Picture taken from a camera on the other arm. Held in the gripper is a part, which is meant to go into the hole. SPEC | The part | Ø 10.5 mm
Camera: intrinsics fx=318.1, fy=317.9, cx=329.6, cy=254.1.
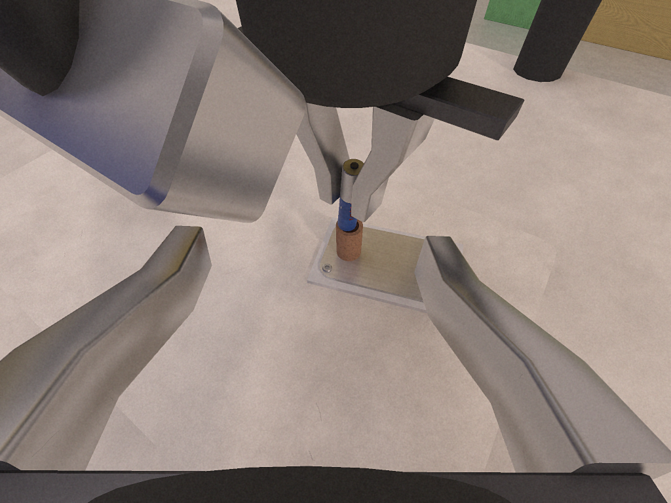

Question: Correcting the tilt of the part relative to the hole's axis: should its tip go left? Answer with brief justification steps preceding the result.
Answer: Tip at (346, 223)
30 mm back along its center line: (351, 188)
If it were straight, that would be at (347, 182)
The difference has a component of 4.1 px right
At about 2.08 px/mm, that's 4.1 / 2.08 = 2.0 mm
Its tail end leans asin(2.0 / 30) = 4° that way, so its tip points left
Answer: no

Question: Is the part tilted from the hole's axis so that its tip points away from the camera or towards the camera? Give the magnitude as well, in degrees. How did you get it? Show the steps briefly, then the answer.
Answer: If it were straight, the part would be seen about 41° from end-on
It's seen about 35° from end-on
Its tail end leans 41 - 35 = 6° towards the camera, so its tip points away from the camera
Answer: 6 deg away

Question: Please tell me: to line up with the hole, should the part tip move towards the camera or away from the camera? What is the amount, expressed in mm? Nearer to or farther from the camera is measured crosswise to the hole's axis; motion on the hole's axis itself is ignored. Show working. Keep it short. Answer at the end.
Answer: Tip at (346, 223), hole at (349, 225)
Gap along the axis ≈ 1.7 mm
Pushed straight in, it lands at (346, 225)
Its miss has a component of 0.4 px towards the camera
Scale that way ≈ 1.34 px/mm
Offset = 0.4 / 1.34 = 0.3 mm
Answer: 0.3 mm away

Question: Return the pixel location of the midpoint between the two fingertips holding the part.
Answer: (350, 200)

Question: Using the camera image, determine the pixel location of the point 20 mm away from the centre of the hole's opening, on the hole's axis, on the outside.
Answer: (350, 199)

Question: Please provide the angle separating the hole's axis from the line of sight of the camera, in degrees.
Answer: 41

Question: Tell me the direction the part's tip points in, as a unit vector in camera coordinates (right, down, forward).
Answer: [-0.03, 0.48, 0.87]

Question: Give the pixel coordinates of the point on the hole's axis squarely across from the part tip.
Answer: (349, 223)

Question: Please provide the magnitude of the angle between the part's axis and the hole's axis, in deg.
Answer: 7
